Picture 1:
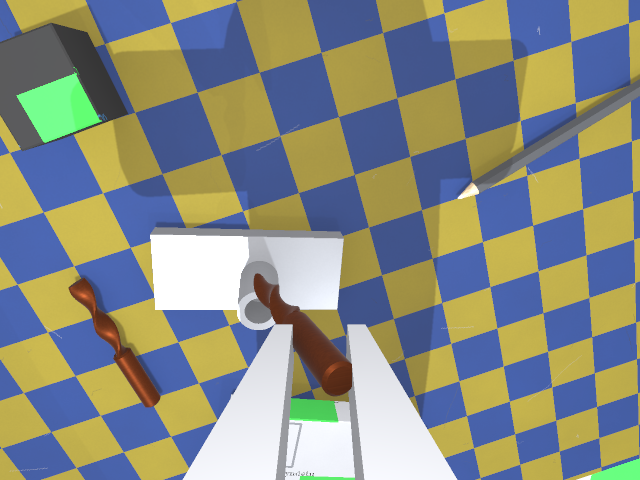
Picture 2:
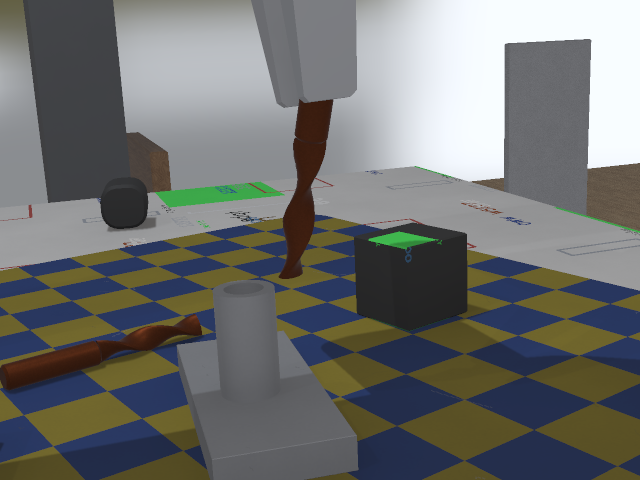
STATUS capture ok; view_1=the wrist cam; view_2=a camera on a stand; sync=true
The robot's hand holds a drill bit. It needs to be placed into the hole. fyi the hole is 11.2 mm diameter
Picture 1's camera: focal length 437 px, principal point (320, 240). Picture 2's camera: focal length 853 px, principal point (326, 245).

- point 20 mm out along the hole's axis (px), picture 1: (258, 339)
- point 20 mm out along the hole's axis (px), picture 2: (238, 217)
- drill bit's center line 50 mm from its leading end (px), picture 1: (306, 339)
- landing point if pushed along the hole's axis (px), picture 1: (261, 279)

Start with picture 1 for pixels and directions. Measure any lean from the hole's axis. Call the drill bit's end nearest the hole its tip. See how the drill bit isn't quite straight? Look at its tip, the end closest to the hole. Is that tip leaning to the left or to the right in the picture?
Left

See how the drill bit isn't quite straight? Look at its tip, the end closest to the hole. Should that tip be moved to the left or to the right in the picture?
Right

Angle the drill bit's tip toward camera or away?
toward

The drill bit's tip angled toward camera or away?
away
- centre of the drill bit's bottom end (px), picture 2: (290, 274)
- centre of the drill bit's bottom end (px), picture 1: (261, 282)
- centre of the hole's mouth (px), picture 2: (243, 288)
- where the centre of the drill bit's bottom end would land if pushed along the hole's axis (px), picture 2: (291, 283)

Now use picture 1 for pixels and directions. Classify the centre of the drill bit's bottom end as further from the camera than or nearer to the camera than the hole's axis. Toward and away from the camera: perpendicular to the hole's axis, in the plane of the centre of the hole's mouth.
nearer

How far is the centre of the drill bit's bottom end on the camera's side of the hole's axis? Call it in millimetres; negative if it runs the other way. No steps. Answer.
13.4
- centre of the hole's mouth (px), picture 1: (259, 311)
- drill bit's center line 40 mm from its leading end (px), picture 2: (310, 138)
